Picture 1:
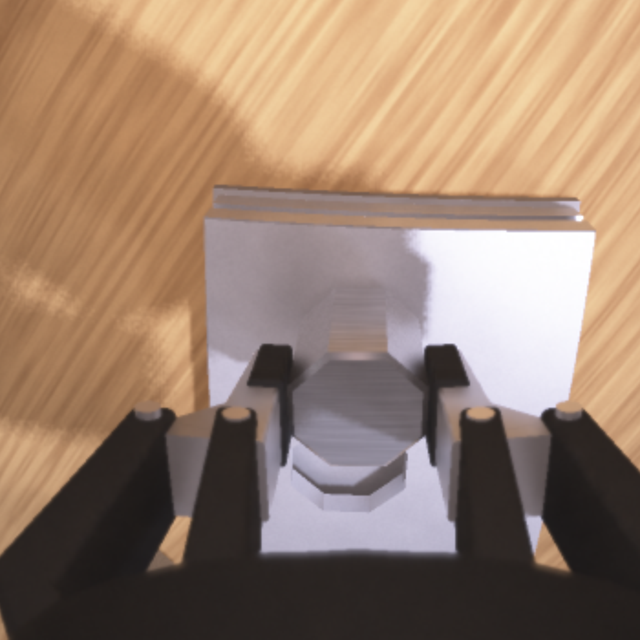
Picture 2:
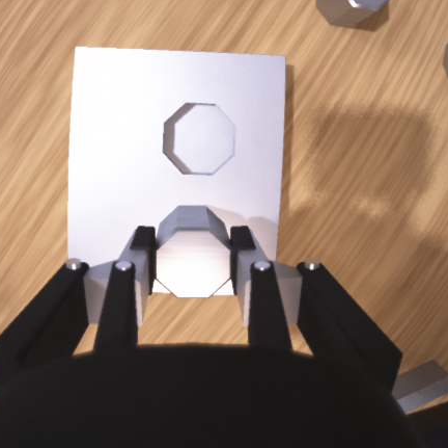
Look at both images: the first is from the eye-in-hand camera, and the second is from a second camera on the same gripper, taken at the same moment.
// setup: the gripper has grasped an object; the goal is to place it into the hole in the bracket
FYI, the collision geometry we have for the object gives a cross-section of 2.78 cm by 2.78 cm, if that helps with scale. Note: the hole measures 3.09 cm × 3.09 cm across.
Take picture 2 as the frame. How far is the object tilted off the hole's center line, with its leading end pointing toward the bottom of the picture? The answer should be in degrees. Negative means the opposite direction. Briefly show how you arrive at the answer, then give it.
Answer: Leading end at (191, 235)
30 mm back along its center line: (193, 259)
If it were straight, that would be at (191, 257)
The difference has a component of 1.8 px toward the bottom of the picture
At about 2.53 px/mm, that's 1.8 / 2.53 = 0.7 mm
Its tail end leans asin(0.7 / 30) = 1° that way, so its leading end points toward the top of the picture
=> -1

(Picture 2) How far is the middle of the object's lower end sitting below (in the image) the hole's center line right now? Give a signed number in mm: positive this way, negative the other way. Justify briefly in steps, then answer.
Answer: Leading end at (191, 235), hole at (199, 139)
Gap along the axis ≈ 0.5 mm
Pushed straight in, it lands at (191, 234)
Its miss has a component of 96.3 px toward the bottom of the picture
Scale that way ≈ 2.28 px/mm
Offset = 96.3 / 2.28 = 42.2 mm
=> 42.2
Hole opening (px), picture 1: (348, 470)
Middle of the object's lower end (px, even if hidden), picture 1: (360, 338)
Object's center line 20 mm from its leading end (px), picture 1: (358, 377)
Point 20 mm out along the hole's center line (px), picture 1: (347, 518)
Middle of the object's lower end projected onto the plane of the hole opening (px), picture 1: (360, 337)
